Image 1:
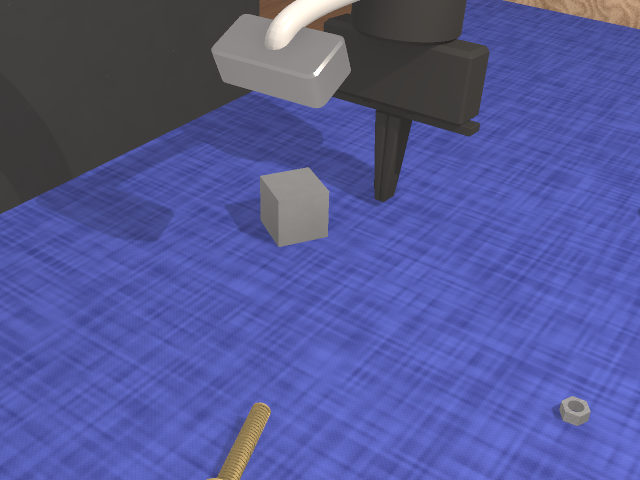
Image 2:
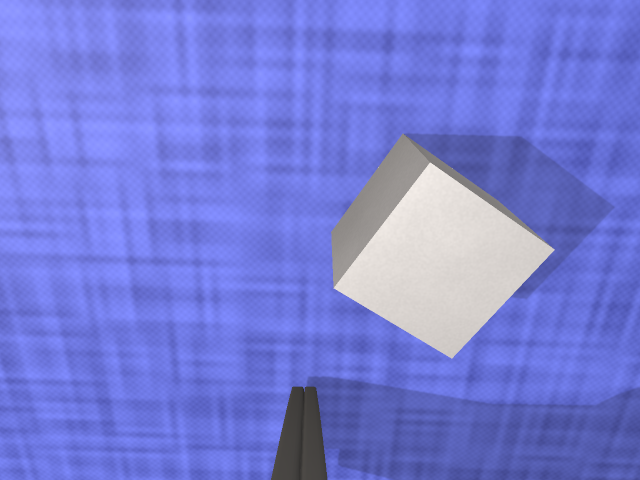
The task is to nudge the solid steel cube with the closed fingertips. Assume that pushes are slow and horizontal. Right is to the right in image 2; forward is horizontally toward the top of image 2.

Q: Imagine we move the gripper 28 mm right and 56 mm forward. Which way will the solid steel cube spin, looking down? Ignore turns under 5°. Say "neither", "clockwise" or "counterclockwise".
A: neither

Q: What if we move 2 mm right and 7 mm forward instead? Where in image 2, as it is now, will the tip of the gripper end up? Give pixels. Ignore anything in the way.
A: [310, 383]

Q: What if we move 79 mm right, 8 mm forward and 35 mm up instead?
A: [595, 470]
